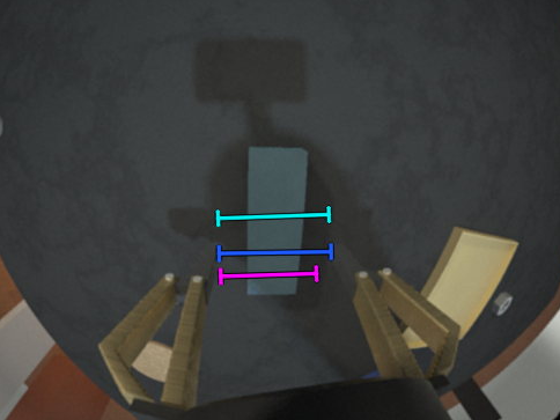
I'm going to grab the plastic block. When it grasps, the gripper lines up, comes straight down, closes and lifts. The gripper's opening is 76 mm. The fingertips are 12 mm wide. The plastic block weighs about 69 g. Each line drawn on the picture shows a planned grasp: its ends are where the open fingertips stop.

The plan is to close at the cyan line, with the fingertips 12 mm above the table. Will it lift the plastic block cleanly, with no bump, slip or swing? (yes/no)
yes
